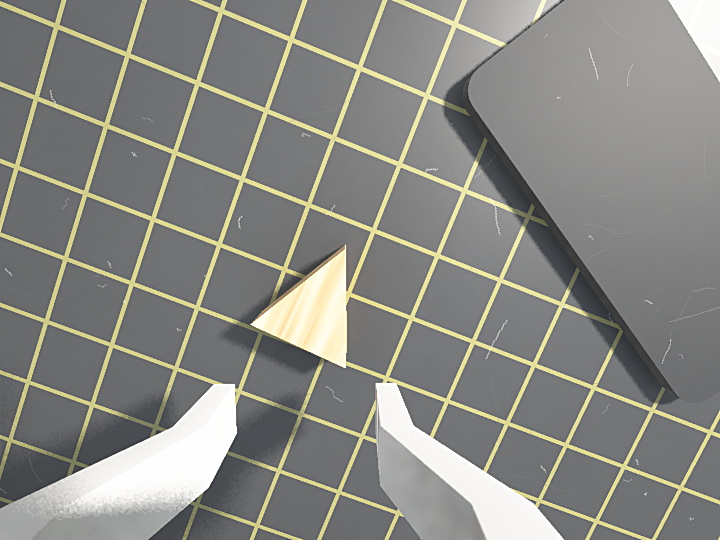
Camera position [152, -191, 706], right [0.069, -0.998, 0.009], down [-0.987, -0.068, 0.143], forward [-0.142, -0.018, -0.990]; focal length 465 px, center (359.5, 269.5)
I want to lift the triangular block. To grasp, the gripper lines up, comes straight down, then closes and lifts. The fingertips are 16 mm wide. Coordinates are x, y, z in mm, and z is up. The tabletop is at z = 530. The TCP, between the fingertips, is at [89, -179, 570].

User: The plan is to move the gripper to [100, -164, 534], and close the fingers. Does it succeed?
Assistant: No.

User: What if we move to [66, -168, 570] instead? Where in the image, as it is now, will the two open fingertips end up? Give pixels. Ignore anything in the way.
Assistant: [195, 474] and [333, 473]

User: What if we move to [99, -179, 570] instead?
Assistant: [236, 378] and [377, 377]
